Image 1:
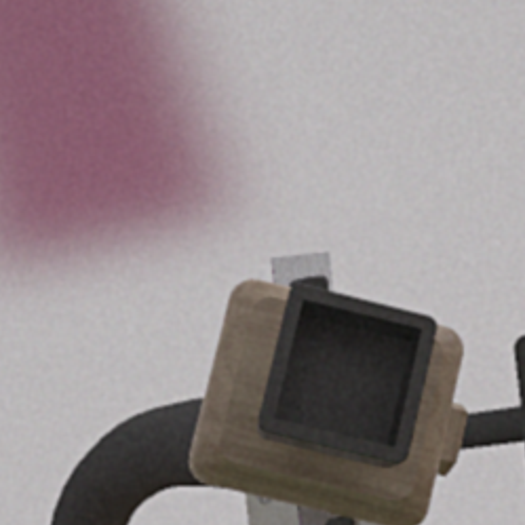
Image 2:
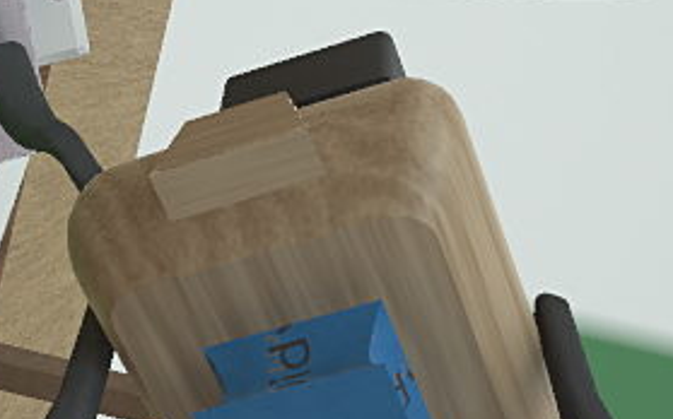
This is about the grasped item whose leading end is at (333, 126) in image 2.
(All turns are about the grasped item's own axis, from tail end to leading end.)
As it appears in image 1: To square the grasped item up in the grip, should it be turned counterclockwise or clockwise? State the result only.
counterclockwise
